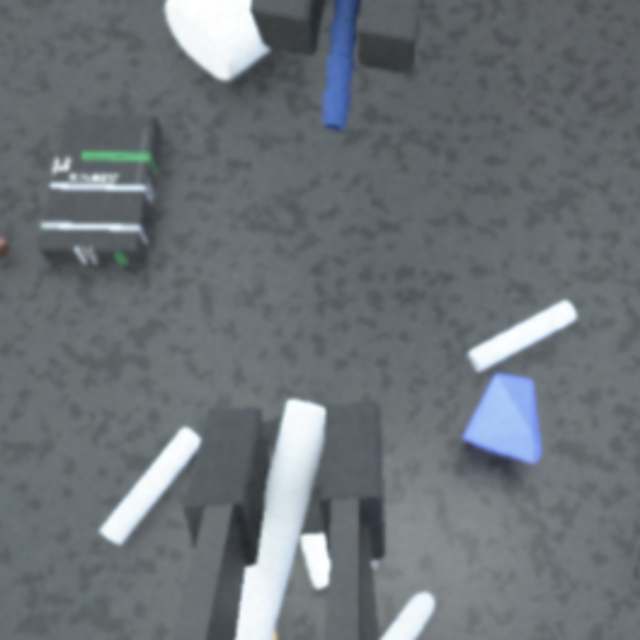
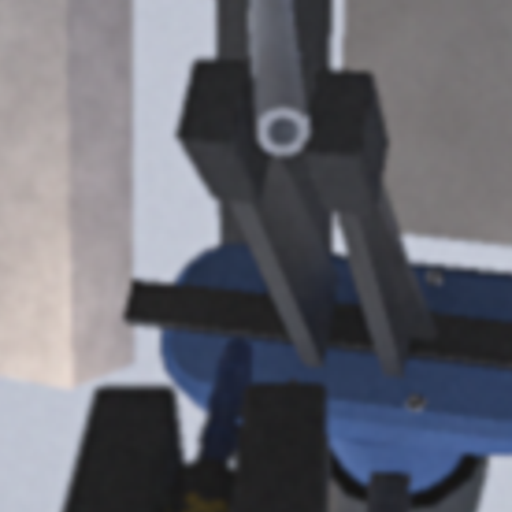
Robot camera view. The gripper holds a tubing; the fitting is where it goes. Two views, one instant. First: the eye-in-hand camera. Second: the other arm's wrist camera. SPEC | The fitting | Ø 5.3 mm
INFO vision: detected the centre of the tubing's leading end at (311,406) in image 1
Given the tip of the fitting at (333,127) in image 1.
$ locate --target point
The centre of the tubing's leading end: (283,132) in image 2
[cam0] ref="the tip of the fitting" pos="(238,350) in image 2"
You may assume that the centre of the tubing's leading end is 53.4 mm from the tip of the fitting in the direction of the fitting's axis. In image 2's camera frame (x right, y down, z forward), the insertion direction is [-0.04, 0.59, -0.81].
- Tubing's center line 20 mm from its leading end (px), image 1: (284,504)
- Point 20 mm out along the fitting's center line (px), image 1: (322,232)
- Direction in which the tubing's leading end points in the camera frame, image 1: [0.26, -0.96, 0.00]
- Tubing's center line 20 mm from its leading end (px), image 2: (277,82)
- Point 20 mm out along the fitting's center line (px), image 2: (256,270)
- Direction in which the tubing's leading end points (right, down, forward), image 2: [0.12, 0.58, -0.80]
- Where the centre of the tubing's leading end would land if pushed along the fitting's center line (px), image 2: (240,312)
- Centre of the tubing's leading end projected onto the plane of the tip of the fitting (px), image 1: (339,137)
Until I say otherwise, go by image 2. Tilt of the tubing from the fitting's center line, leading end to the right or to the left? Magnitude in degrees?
8.9° right
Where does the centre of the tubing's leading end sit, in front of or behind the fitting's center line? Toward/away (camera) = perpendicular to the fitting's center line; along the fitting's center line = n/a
In front
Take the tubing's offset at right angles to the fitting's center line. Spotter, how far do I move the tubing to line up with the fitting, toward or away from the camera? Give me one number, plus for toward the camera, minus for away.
-6.4 mm
